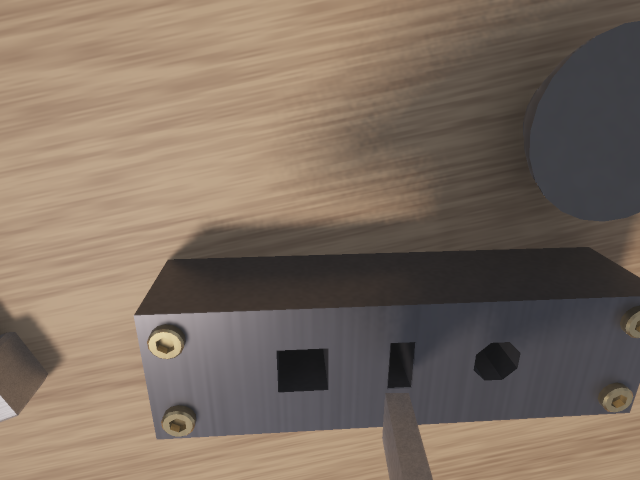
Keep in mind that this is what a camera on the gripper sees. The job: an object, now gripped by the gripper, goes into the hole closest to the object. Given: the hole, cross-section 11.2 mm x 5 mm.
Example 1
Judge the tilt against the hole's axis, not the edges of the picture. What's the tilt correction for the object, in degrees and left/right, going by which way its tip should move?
4° left
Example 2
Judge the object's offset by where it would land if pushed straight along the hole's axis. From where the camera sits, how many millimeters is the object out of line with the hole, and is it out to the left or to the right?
4 mm, to the left
